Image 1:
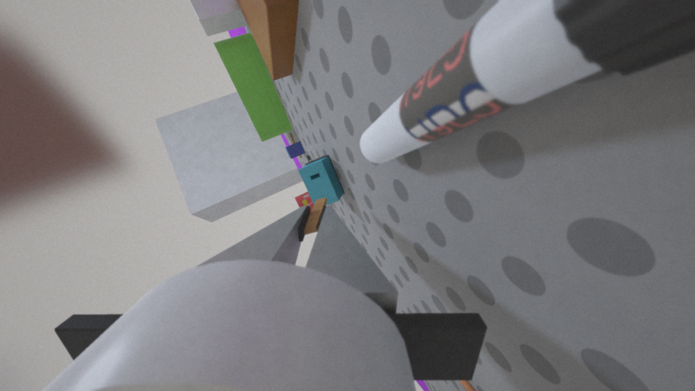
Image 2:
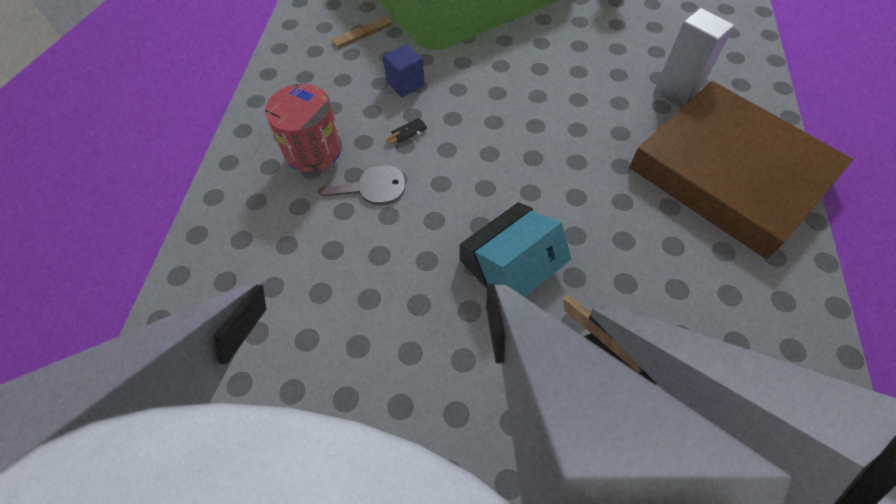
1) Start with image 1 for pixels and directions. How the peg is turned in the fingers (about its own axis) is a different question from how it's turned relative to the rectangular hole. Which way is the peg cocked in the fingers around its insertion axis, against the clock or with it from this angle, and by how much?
Against the clock, 18.0°
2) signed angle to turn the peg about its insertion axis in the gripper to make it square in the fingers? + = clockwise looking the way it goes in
+18.0°
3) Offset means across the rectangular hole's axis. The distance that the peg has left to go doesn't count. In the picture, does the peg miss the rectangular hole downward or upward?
It misses downward in the picture.
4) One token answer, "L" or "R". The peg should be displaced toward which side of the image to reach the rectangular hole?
L
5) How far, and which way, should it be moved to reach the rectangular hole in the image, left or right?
13.0 mm left
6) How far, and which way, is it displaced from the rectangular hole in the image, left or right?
13.0 mm right
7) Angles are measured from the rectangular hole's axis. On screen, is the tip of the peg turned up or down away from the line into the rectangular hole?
up
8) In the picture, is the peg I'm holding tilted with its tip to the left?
Yes
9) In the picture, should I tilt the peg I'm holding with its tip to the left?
No
